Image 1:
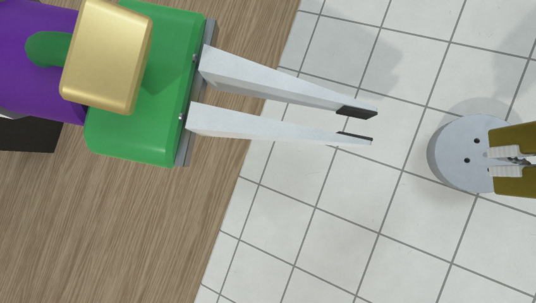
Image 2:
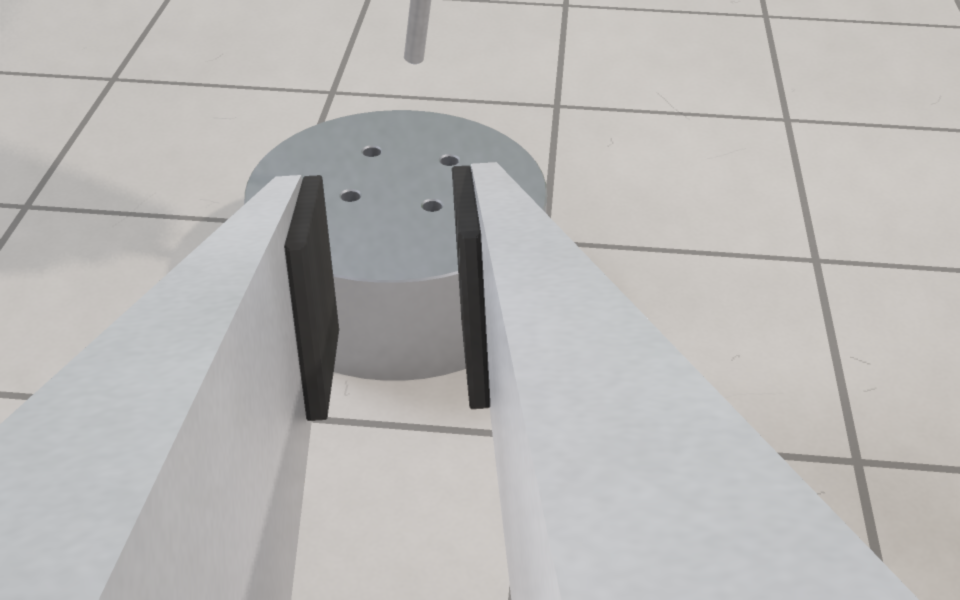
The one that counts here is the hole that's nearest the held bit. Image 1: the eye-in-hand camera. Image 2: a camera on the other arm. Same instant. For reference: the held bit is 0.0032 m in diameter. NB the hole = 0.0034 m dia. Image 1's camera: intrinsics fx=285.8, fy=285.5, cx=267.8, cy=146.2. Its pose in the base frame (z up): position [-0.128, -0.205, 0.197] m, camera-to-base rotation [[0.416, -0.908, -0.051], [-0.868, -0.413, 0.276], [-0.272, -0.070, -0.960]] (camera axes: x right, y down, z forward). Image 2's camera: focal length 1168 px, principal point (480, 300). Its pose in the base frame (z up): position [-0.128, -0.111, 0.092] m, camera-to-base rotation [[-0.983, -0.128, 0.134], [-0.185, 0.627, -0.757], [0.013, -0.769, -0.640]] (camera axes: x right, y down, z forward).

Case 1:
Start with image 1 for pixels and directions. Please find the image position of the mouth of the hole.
(467, 160)
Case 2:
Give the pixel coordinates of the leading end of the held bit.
(485, 154)
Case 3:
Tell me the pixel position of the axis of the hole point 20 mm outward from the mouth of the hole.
(480, 159)
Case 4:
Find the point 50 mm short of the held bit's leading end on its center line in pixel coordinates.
(525, 162)
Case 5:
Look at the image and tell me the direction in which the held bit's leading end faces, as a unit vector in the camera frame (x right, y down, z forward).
[0.38, -0.04, 0.93]
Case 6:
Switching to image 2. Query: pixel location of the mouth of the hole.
(432, 205)
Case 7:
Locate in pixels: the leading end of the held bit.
(413, 59)
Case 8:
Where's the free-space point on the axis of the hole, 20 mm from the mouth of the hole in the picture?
(430, 103)
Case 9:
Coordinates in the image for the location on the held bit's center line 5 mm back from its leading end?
(416, 32)
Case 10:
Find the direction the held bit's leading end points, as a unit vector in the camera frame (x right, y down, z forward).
[-0.14, 0.71, 0.69]
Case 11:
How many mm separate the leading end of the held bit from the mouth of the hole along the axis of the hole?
28.4 mm
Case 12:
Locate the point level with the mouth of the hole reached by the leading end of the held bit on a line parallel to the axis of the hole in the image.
(417, 208)
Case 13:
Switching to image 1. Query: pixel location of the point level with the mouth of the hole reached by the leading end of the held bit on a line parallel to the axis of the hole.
(466, 156)
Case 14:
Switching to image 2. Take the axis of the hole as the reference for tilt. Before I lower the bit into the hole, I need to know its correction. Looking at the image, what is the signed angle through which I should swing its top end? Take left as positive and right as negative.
7°
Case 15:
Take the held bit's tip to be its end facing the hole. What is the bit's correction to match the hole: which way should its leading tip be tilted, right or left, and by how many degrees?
Right, 7 degrees
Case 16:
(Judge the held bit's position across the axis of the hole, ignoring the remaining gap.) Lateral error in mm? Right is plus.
-2.6 mm
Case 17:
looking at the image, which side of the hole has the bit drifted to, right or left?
left
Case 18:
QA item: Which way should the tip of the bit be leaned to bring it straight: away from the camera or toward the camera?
The tip should be leaned 5° toward the camera.
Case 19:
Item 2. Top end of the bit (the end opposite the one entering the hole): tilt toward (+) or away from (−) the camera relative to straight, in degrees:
5°
